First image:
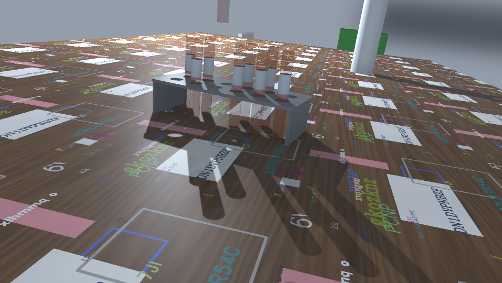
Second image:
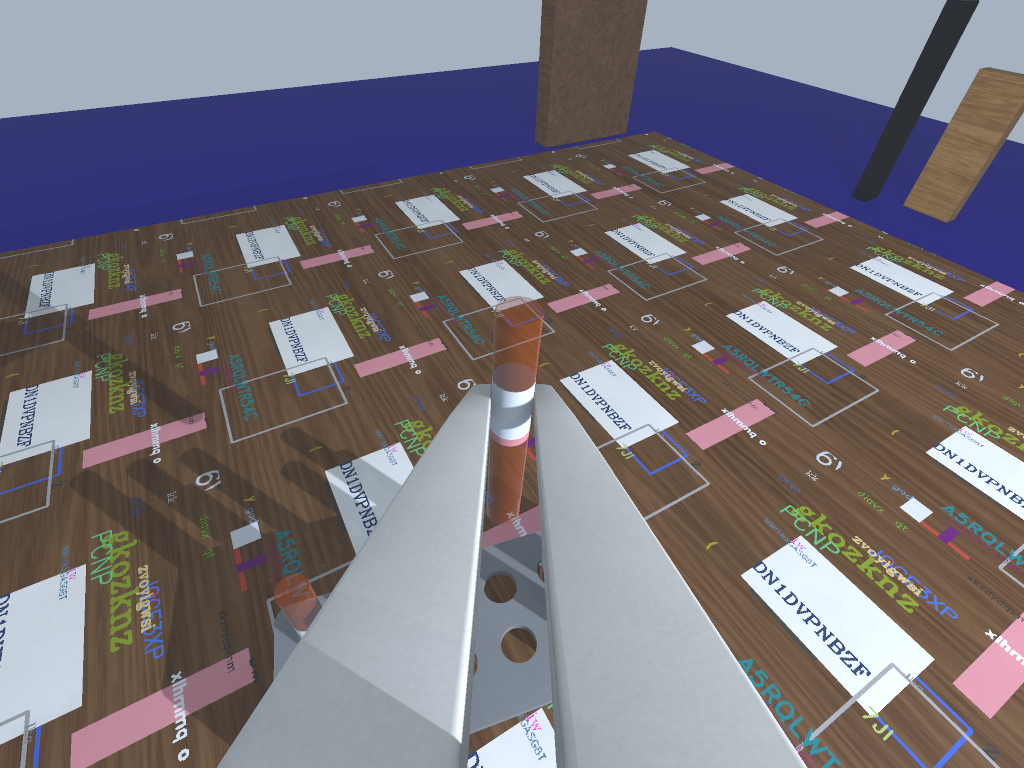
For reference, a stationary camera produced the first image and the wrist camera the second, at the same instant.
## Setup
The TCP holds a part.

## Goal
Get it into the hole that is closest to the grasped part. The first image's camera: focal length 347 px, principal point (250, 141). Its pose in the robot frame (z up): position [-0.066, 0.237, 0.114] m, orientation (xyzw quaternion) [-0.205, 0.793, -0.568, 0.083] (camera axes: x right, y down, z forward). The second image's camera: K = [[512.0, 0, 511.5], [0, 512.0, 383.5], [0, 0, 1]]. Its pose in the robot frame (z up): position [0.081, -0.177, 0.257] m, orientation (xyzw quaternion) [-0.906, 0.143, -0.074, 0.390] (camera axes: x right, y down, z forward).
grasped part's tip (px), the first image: (222, 22)
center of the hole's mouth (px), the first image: (215, 87)
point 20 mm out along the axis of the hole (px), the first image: (217, 67)
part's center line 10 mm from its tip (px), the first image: (223, 11)
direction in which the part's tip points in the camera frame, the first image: [-0.08, 0.95, 0.31]
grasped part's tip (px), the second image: (502, 512)
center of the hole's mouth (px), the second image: (500, 586)
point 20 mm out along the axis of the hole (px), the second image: (500, 564)
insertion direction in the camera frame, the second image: [-0.02, 0.73, 0.68]
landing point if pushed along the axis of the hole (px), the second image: (501, 595)
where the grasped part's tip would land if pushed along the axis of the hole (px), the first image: (218, 86)

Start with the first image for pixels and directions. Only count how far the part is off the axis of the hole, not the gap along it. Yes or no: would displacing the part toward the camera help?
Yes

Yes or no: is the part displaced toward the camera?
No

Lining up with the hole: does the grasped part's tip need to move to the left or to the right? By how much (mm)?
3 mm left

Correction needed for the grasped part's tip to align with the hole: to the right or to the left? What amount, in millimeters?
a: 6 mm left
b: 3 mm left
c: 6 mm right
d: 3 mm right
b
